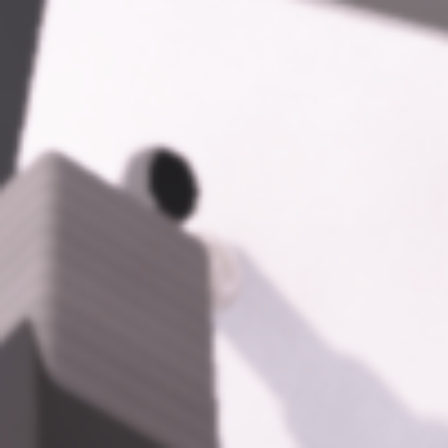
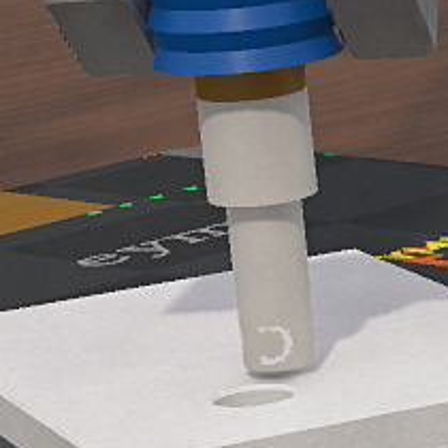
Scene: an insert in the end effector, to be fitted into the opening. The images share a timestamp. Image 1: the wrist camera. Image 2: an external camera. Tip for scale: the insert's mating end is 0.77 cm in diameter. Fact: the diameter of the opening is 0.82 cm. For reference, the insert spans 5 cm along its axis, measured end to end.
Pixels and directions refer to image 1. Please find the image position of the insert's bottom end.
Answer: (206, 272)

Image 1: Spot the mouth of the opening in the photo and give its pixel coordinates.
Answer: (159, 190)

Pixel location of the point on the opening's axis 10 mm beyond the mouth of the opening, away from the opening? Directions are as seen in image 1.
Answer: (105, 208)

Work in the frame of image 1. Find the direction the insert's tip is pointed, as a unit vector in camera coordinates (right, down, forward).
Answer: [0.52, -0.17, 0.83]

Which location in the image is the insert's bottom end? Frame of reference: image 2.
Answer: (280, 363)

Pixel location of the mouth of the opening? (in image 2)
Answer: (253, 395)

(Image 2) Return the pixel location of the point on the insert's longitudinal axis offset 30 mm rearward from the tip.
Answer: (249, 72)

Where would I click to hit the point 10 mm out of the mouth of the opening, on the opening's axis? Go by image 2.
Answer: (242, 298)

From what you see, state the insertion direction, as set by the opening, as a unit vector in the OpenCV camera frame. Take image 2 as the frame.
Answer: [0.10, 0.96, 0.28]

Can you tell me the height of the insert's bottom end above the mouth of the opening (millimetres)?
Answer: 1 mm

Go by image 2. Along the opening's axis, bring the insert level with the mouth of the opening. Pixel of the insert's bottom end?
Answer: (281, 372)

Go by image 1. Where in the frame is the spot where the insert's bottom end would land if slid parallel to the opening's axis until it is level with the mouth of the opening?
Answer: (212, 269)

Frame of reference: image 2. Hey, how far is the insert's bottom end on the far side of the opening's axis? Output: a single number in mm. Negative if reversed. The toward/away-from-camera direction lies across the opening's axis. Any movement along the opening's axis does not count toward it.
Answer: +8

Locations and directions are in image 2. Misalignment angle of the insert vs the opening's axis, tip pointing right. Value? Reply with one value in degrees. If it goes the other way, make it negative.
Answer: 0

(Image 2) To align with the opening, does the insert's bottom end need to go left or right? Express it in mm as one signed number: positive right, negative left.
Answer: -3

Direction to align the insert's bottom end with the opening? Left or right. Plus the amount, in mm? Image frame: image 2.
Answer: Left, 3 mm

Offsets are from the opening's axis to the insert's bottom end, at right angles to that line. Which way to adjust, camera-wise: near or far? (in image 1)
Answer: Far.
